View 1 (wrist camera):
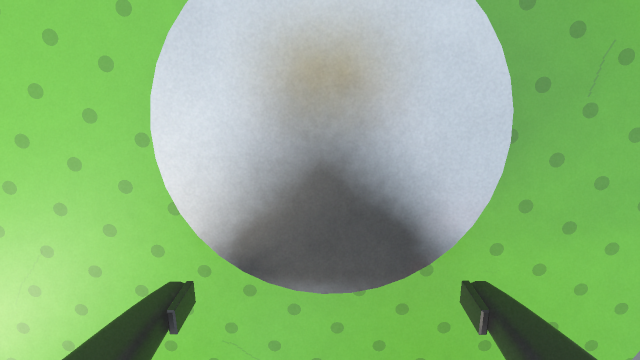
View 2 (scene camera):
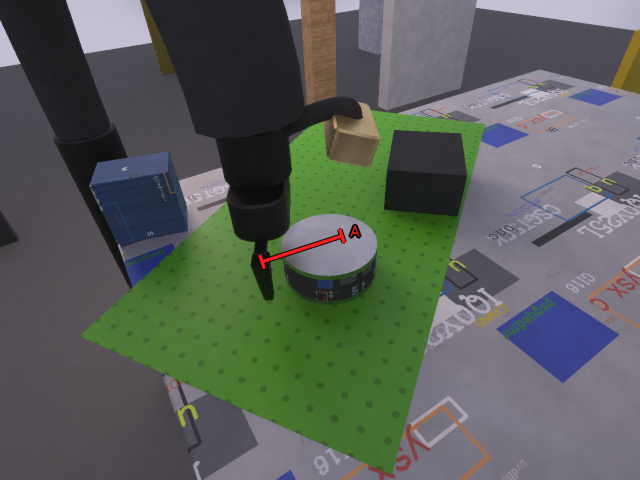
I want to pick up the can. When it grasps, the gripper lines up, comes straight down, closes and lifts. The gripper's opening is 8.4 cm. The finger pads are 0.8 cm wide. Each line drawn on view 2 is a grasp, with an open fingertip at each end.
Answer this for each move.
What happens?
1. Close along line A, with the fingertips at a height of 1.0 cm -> A finger hits the can on the way in.
